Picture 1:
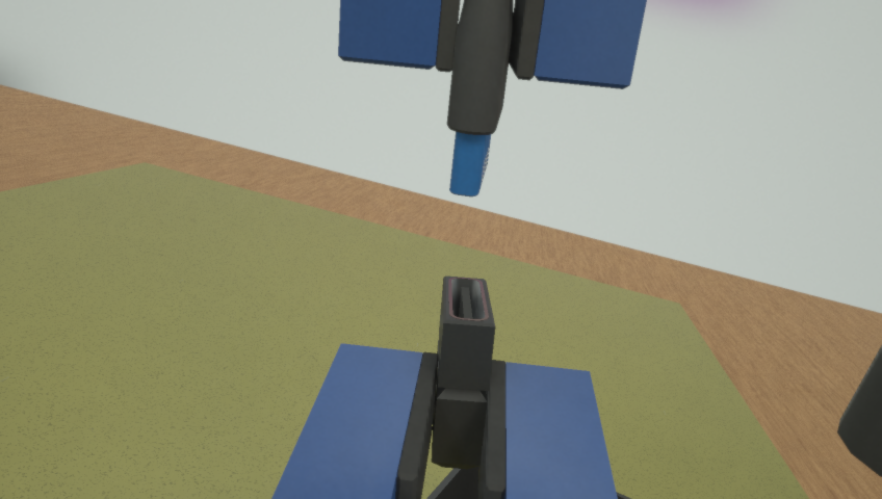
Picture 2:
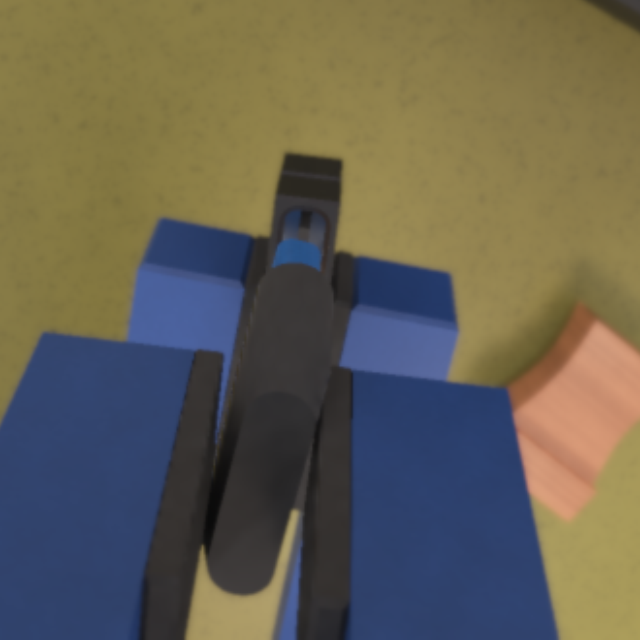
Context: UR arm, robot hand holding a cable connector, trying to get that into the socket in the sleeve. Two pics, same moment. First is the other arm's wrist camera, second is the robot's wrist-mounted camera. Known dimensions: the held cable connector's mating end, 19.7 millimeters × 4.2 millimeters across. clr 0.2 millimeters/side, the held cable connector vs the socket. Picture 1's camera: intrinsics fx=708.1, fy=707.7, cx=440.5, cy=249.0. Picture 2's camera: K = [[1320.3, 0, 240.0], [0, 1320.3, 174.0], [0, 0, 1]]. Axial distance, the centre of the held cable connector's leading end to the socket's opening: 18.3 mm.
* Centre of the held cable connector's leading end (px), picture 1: (469, 177)
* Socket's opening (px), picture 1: (467, 297)
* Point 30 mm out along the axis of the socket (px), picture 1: (485, 101)
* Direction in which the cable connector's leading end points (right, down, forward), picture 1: [-0.10, 0.92, 0.38]
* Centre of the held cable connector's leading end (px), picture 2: (278, 329)
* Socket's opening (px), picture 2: (295, 298)
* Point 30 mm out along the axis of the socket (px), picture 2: (280, 406)
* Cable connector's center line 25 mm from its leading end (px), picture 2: (261, 479)
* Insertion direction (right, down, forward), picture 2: [0.08, -0.23, 0.97]
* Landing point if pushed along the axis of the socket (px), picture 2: (288, 272)
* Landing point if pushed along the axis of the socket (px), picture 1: (459, 291)
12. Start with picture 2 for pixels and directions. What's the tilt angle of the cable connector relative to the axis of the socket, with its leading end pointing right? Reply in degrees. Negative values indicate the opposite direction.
-1
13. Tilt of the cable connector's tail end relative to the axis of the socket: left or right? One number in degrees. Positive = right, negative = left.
+1
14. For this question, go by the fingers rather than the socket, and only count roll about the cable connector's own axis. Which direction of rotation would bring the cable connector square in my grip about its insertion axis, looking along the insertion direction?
Counterclockwise
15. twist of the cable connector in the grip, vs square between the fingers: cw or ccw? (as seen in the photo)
cw
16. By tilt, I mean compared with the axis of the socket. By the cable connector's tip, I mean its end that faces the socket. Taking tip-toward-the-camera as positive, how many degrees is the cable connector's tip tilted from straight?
8 degrees
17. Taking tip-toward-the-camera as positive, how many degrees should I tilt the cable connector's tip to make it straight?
-8 degrees
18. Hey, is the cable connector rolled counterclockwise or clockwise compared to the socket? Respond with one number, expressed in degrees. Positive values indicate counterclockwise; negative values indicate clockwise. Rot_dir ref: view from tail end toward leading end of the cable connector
-7
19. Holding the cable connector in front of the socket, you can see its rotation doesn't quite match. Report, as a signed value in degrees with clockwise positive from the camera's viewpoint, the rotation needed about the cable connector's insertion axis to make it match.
-7 degrees
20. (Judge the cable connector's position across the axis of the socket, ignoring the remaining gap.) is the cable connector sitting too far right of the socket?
no
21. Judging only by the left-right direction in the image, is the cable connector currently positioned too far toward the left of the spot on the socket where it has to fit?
Yes
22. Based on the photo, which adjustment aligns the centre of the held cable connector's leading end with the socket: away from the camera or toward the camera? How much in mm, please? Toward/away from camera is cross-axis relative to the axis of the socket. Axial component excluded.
Away, 2.8 mm
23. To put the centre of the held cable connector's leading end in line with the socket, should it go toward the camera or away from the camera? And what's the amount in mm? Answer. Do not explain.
Away, 2.8 mm
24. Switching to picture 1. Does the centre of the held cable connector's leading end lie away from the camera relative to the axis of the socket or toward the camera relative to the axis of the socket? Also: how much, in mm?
Away, 2.8 mm
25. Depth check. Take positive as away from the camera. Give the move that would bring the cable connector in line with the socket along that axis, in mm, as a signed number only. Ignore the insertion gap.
-2.8
